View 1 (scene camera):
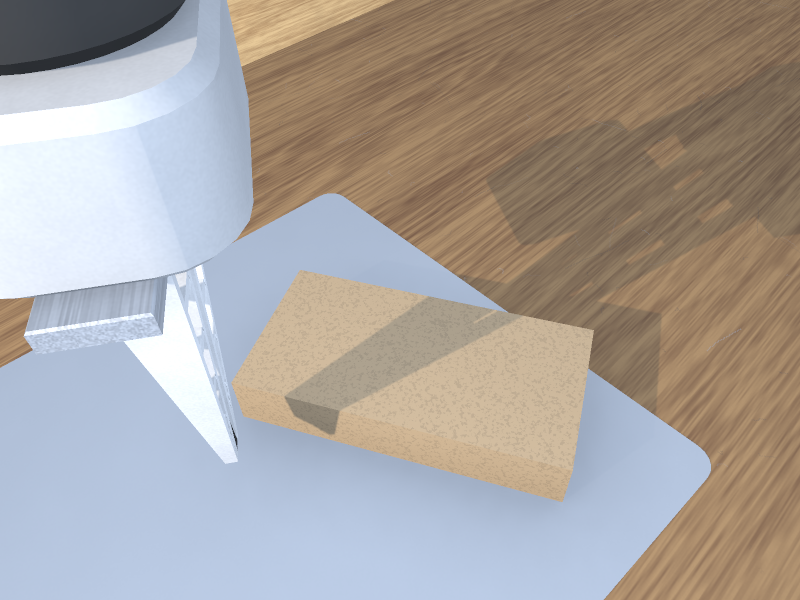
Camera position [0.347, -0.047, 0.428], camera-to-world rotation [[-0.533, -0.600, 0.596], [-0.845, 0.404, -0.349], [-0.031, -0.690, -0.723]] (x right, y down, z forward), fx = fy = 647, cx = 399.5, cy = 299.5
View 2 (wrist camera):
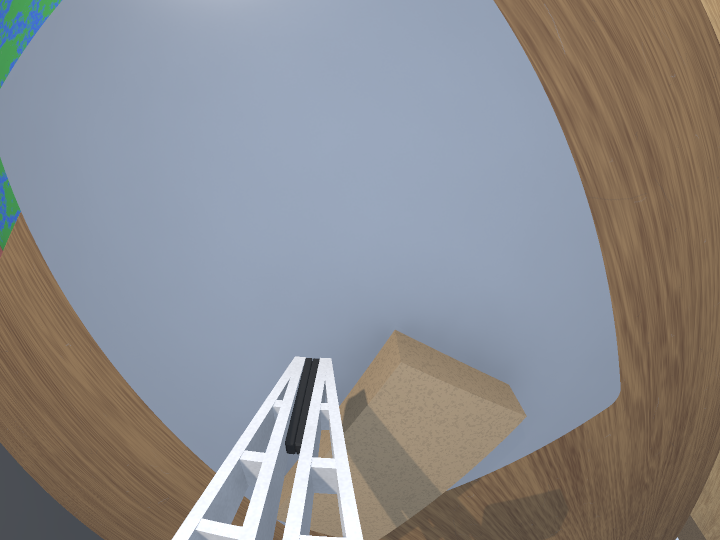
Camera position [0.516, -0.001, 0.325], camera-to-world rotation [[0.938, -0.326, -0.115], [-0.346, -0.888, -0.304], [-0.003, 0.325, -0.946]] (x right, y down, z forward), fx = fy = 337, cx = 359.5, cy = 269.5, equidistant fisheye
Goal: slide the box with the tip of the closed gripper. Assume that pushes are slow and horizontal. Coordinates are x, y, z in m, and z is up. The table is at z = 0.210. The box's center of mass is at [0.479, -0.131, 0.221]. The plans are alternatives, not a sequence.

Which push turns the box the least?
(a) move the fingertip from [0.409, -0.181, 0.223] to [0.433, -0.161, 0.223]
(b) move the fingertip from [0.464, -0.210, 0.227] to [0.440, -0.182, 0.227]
(a)

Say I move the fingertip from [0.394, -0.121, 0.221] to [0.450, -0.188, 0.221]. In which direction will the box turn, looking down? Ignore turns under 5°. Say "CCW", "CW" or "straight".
CCW

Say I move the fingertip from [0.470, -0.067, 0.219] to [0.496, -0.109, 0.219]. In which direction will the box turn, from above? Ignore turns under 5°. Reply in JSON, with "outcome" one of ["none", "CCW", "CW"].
{"outcome": "CW"}

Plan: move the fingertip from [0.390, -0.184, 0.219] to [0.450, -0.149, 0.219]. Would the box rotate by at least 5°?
No.

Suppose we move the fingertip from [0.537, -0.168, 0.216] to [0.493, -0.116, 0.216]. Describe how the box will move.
It slides, and turns counterclockwise by about 30° (seen from above).

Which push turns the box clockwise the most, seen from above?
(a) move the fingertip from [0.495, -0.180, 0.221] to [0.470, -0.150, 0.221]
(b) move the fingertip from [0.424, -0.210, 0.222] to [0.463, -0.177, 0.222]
(a)

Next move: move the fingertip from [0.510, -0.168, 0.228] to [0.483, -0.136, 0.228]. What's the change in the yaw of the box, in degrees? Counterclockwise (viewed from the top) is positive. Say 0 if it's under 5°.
0

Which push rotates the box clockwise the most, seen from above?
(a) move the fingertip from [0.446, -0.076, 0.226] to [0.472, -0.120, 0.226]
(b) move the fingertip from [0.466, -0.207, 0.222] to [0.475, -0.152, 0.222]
(b)
